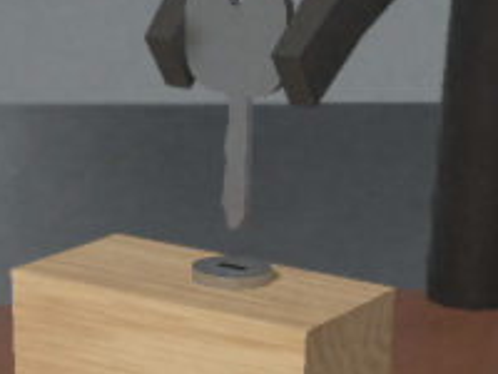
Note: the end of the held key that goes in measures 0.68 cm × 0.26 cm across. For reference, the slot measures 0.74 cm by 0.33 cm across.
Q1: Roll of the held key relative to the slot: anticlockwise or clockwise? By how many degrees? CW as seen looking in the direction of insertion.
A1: Hard to tell from this view: somewhere between 36° clockwise and 5° anticlockwise. A closer look or another angle would help.
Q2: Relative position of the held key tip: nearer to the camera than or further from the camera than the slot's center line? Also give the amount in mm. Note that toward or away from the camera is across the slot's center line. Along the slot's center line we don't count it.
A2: Hard to tell from this view: somewhere between 4.0 mm nearer and 6.0 mm further. I'd look again from closer, or from another side.
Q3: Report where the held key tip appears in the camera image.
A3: [234, 227]
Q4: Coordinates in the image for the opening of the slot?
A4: [232, 266]
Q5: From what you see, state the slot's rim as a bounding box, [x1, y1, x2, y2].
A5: [215, 262, 248, 270]
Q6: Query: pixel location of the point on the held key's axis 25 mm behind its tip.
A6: [237, 119]
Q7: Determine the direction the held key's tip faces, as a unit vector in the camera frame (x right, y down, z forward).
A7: [-0.05, 0.89, 0.45]
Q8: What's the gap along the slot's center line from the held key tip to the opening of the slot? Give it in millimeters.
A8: 9.4 mm
